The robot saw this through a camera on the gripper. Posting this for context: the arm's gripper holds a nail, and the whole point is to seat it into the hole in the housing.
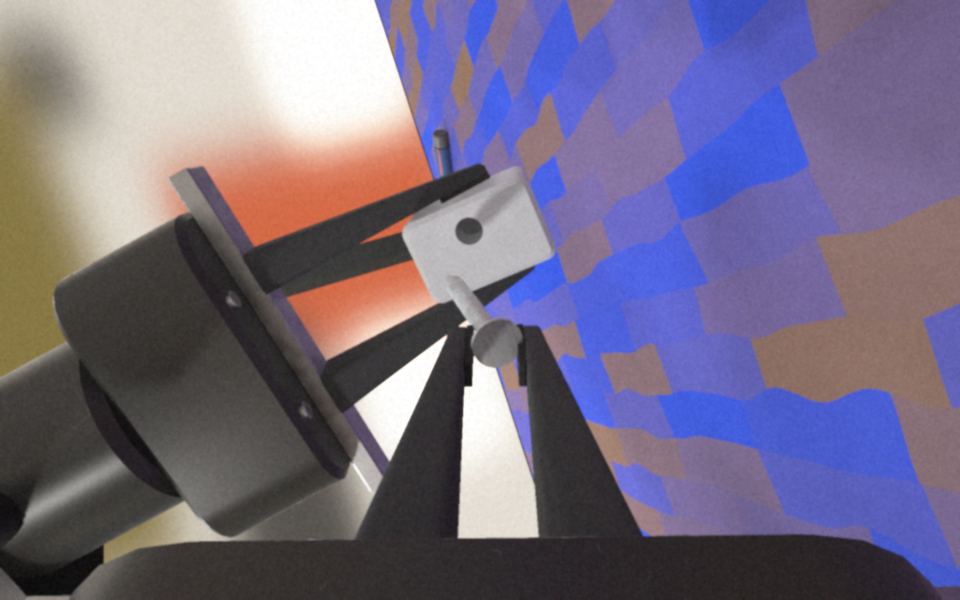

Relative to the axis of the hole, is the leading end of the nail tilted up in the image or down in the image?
Up
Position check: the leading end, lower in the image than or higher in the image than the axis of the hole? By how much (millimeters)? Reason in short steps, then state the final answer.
Leading end at (448, 276), hole at (469, 231)
Gap along the axis ≈ 11.7 mm
Pushed straight in, it lands at (451, 264)
Its miss has a component of 33.7 px down in the image
Scale that way ≈ 3.85 px/mm
Offset = 33.7 / 3.85 = 8.8 mm
So: 8.8 mm lower
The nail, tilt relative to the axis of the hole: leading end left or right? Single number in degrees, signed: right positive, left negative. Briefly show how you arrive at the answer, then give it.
Leading end at (448, 276)
30 mm back along its center line: (482, 322)
If it were straight, that would be at (438, 314)
The difference has a component of 43.4 px right
At about 5.02 px/mm, that's 43.4 / 5.02 = 8.6 mm
Its tail end leans asin(8.6 / 30) = 17° that way, so its leading end points left
So: -17
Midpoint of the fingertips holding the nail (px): (495, 334)
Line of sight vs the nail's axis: 22°
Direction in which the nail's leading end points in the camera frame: [-0.28, -0.34, 0.90]
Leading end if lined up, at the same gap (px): (467, 240)
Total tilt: 17°
